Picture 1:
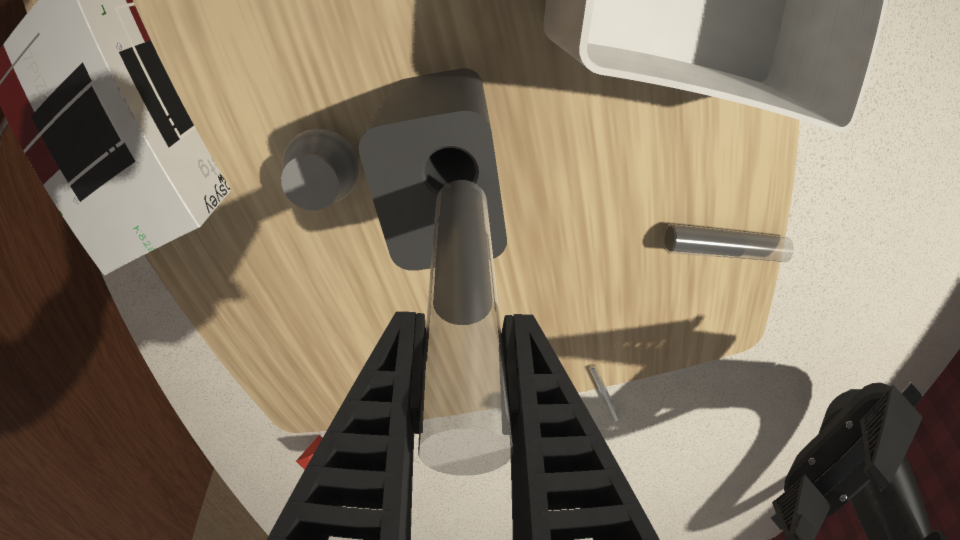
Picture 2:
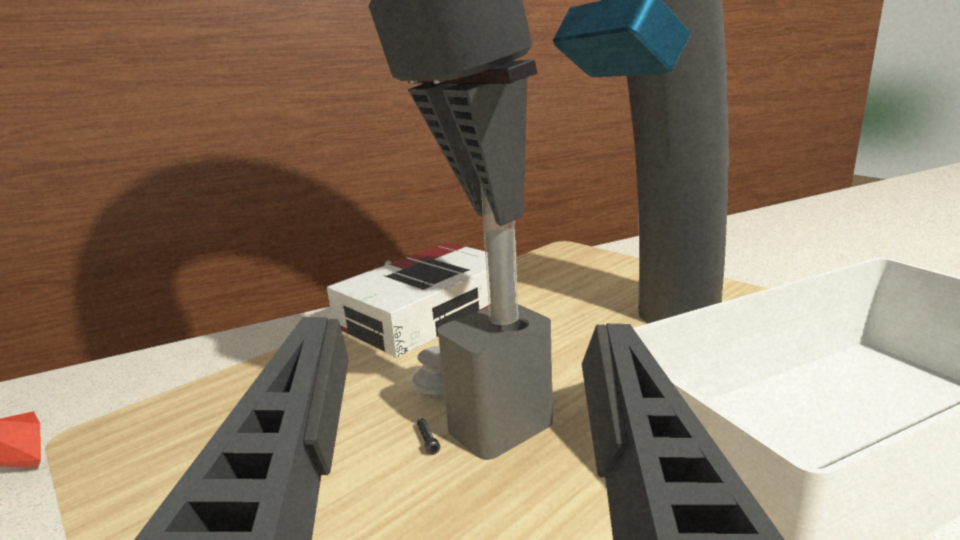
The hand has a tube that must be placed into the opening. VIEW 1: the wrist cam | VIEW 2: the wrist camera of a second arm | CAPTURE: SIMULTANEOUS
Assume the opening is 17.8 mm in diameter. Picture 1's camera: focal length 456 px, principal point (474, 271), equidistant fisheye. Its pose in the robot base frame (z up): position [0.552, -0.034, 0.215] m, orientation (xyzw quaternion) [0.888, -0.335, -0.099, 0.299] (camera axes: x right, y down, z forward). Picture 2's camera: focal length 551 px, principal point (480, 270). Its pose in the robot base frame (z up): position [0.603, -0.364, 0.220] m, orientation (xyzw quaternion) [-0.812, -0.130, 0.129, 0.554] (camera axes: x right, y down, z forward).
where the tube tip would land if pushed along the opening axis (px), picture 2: (504, 329)

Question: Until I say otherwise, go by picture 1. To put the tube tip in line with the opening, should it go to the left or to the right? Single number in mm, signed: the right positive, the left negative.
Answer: -4

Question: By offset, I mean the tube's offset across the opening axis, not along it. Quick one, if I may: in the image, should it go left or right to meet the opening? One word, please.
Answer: left
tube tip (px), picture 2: (504, 319)
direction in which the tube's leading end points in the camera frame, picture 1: [-0.03, -0.60, 0.80]

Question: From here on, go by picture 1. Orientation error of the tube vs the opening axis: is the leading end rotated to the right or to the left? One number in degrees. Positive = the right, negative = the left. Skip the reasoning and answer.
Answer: 0

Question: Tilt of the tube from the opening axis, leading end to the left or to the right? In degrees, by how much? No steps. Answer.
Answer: 0°
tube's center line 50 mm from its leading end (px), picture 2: (499, 238)
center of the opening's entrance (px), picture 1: (450, 172)
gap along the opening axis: 7 mm
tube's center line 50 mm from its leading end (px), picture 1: (462, 295)

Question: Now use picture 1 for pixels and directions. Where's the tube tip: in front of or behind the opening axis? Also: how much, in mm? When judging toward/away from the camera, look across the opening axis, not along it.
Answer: behind, 8 mm

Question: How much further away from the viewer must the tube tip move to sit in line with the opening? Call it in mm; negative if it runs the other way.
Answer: -8
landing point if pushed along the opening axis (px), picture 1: (461, 192)
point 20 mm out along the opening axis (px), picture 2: (511, 293)
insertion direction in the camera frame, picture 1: [-0.02, -0.60, 0.80]
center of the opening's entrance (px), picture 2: (512, 323)
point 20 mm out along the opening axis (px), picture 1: (448, 199)
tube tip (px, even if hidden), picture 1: (461, 201)

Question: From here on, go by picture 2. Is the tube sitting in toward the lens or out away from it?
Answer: in

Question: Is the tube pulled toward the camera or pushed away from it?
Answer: pulled
